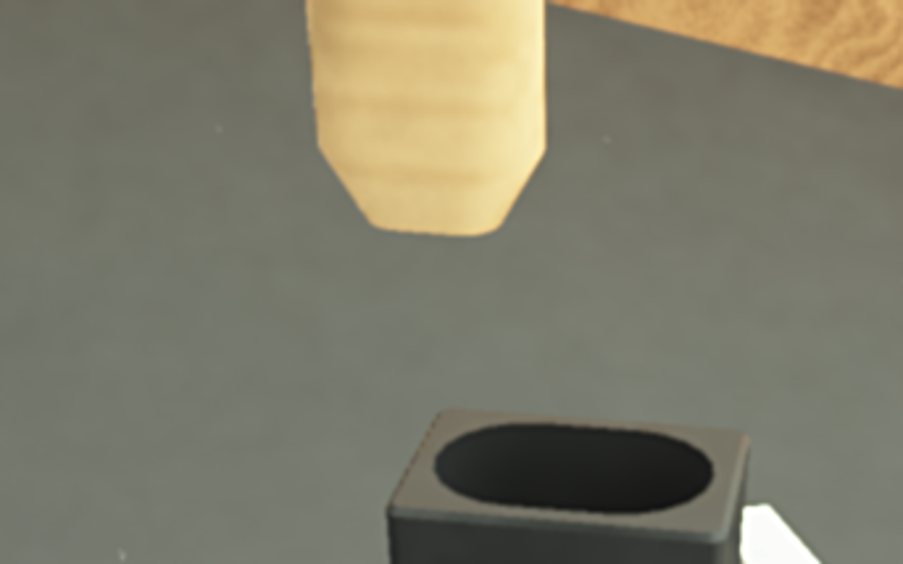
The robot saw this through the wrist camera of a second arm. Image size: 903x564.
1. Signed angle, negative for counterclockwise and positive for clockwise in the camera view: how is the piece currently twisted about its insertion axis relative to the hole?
3°
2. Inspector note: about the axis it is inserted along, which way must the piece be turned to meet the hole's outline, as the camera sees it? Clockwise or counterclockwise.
counterclockwise
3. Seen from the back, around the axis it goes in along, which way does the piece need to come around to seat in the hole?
Counterclockwise
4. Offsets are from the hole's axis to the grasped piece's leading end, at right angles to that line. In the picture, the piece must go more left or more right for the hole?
More right
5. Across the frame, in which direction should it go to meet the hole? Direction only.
right
